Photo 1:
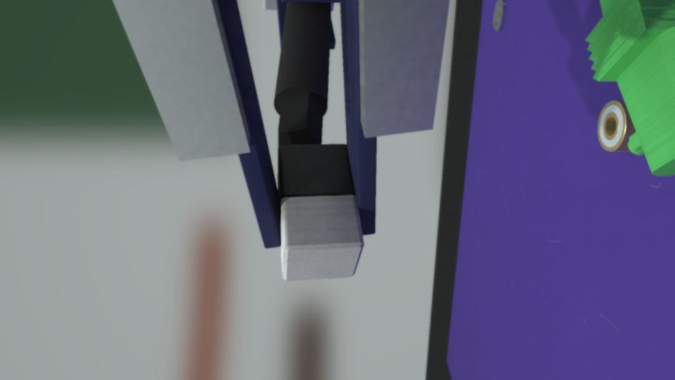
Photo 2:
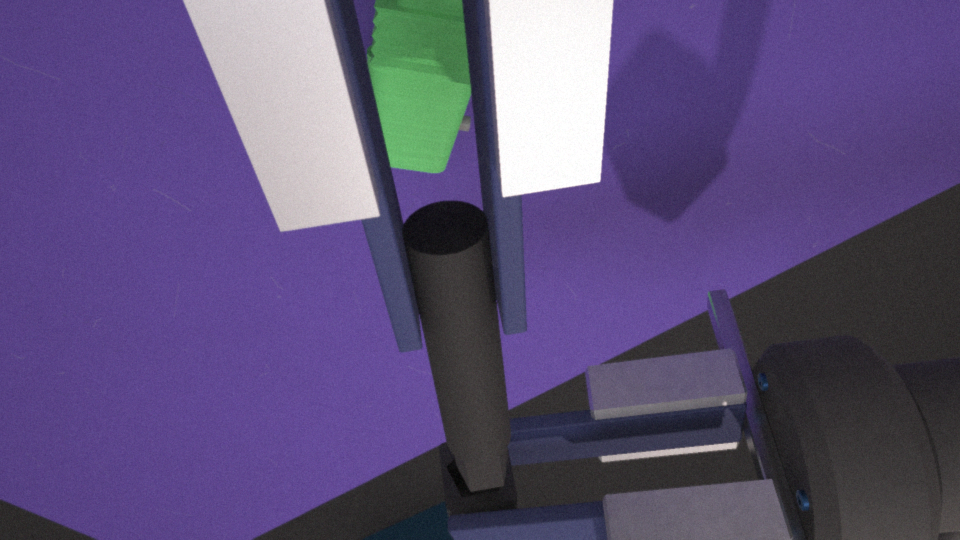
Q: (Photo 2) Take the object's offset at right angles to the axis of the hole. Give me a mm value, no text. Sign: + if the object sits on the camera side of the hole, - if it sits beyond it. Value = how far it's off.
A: 3.9
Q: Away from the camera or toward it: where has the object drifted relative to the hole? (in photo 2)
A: Toward it
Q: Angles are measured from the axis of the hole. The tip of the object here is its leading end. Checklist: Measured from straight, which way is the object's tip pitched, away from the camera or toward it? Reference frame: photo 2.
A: The tip is pitched 8° toward the camera.
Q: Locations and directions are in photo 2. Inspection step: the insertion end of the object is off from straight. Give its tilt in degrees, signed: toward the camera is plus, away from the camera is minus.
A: 8°
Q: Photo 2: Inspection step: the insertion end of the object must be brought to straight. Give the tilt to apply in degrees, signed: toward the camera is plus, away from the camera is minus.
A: -8°
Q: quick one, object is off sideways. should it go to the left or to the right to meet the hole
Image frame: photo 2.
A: to the left
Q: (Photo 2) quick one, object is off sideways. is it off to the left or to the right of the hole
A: to the right
